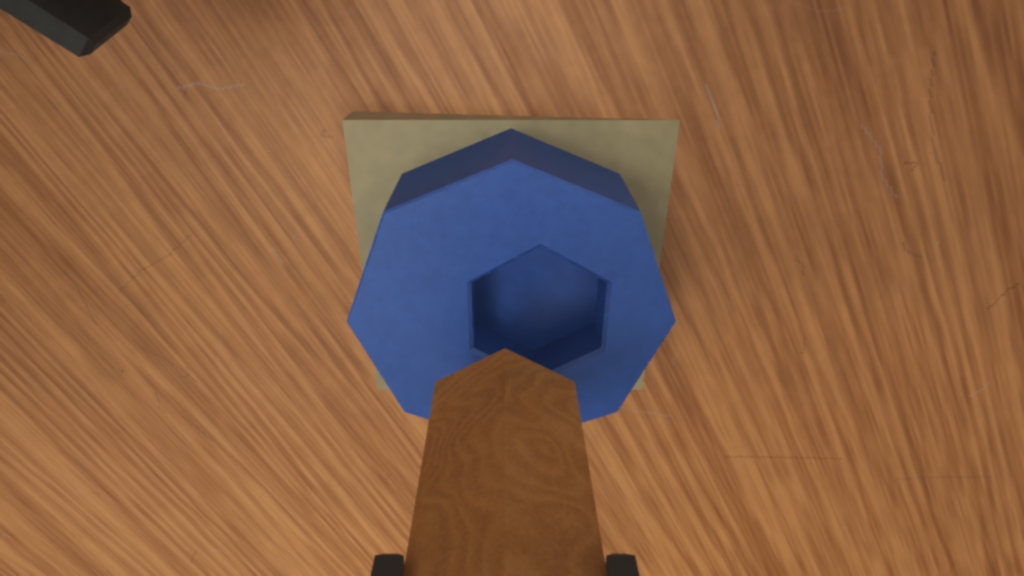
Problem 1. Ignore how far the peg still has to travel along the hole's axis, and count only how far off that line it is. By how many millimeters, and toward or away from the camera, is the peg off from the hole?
13.5 mm away from the camera.

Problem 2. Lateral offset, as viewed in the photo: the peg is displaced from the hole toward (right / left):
Left

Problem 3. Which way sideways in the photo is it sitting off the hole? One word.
left

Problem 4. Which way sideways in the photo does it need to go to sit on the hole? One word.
right
